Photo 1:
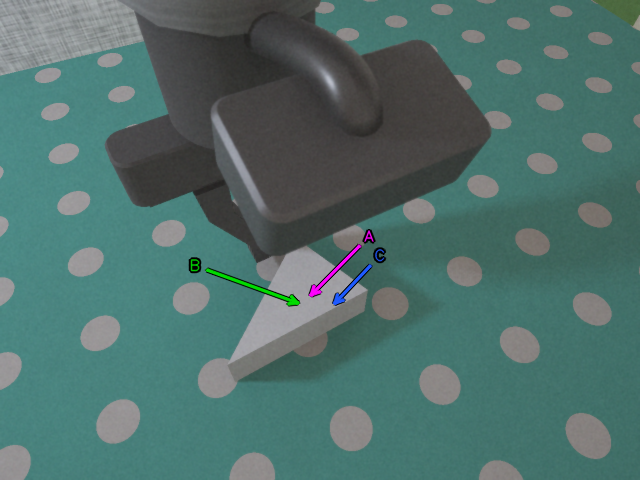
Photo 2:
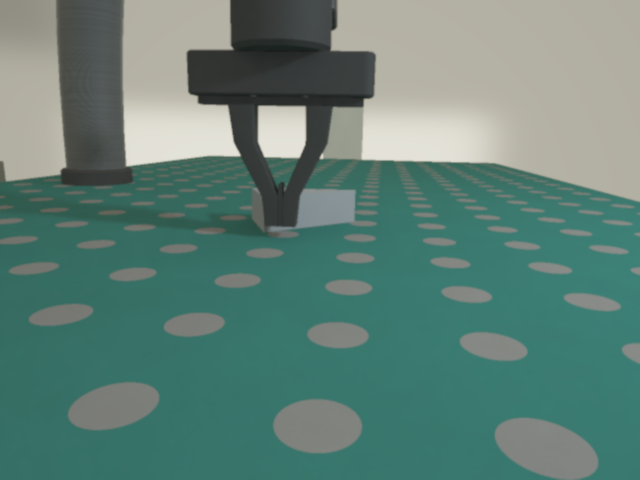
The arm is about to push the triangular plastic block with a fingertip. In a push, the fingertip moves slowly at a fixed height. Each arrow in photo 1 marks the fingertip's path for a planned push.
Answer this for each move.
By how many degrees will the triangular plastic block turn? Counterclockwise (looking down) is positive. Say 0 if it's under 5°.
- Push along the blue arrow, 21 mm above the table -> -28
